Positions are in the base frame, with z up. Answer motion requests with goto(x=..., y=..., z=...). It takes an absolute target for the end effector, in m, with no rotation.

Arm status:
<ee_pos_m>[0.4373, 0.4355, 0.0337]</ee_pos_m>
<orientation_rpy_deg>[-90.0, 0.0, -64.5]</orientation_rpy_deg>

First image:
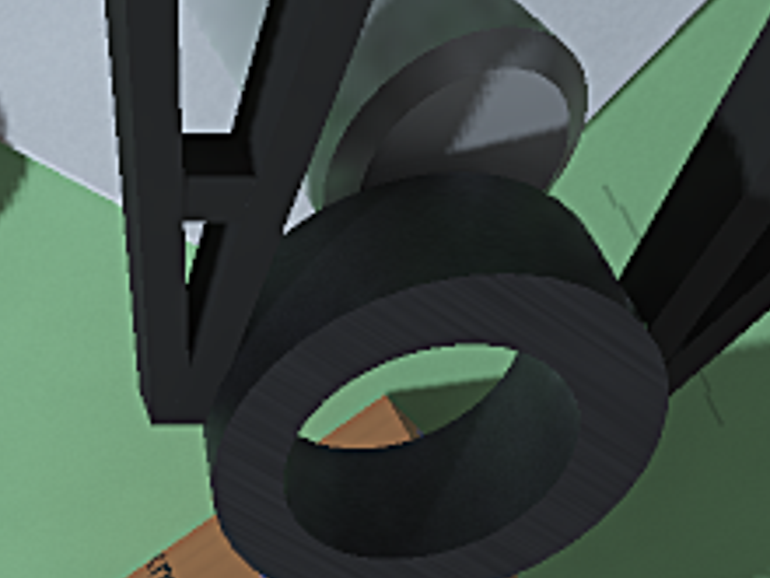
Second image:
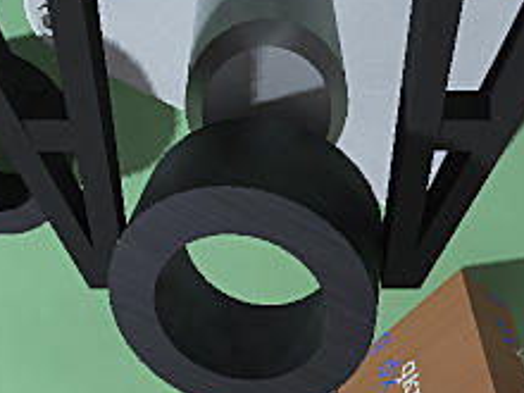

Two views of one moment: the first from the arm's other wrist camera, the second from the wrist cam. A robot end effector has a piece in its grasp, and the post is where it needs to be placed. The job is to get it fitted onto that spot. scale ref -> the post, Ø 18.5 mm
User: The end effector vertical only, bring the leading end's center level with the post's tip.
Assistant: goto(x=0.4373, y=0.4355, z=0.0312)
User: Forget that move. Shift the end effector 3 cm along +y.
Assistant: goto(x=0.4373, y=0.4655, z=0.0337)
